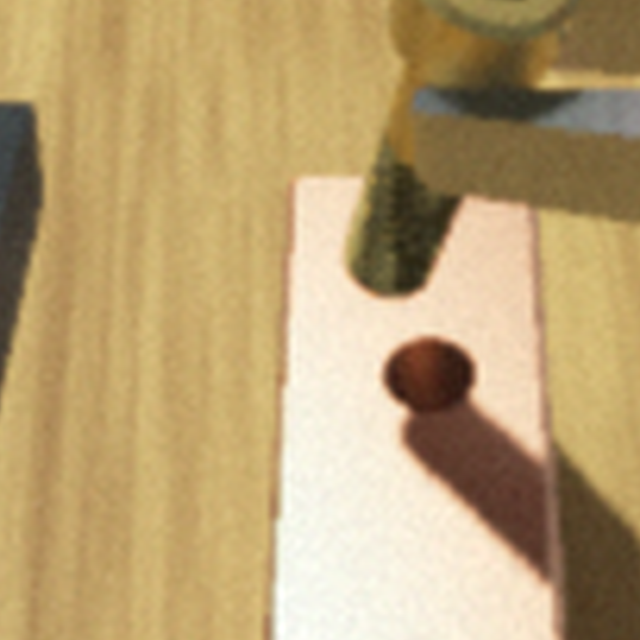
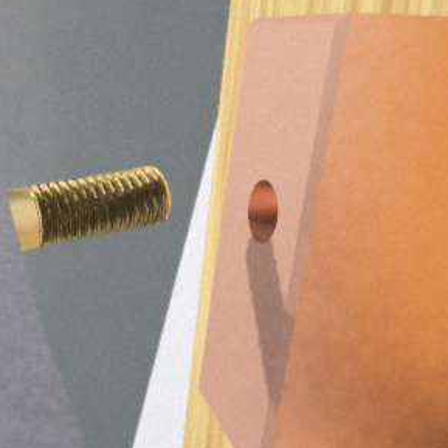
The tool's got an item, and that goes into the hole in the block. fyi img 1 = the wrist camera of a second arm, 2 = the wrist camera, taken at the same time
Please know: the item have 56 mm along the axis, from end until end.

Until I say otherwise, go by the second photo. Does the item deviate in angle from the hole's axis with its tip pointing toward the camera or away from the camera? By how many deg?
away, 12 degrees
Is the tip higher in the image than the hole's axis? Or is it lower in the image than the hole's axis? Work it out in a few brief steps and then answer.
Tip at (155, 194), hole at (262, 211)
Gap along the axis ≈ 19.7 mm
Pushed straight in, it lands at (253, 197)
Its miss has a component of 13.9 px up in the image
Scale that way ≈ 5.09 px/mm
Offset = 13.9 / 5.09 = 2.7 mm
Answer: higher
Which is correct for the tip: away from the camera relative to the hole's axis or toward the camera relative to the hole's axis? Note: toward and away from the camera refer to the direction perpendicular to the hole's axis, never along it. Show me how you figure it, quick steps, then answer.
The second photo: tip at (155, 194), hole at (262, 211)
The first photo: tip at (387, 262), hole at (429, 374)
Let g be the gap along the axis, d the offset away from the second photo's camera, and s the offset downward in the second photo
s ≈ -2.7 mm
In the second photo it looks 19.5 mm out along the axis: 0.9 g + 0.43 d = 19.5
In the first photo it looks -4.5 mm across the axis (right is positive): -0.97 d + 0.23 s = -4.5
Solving: g = 19.8 mm, d = 4.0 mm
Answer: away
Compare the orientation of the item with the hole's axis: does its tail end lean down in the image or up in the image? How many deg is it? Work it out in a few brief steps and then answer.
Tip at (155, 194)
20 mm back along its center line: (62, 211)
If it were straight, that would be at (56, 192)
The difference has a component of 19.4 px down in the image
At about 5.14 px/mm, that's 19.4 / 5.14 = 3.8 mm
Its tail end leans asin(3.8 / 20) = 11° that way, so its tip points up in the image
Answer: down, 11 degrees
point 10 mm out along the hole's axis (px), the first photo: (426, 323)
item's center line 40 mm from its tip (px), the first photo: (461, 57)
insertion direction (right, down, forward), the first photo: [0.05, 0.73, 0.68]
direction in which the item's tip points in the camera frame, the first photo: [-0.19, 0.62, 0.76]
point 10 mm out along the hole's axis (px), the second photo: (211, 210)
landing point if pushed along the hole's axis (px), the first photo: (393, 365)
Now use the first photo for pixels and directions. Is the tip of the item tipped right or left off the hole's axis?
left
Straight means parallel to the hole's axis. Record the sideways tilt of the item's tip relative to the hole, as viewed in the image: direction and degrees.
Left, 14°
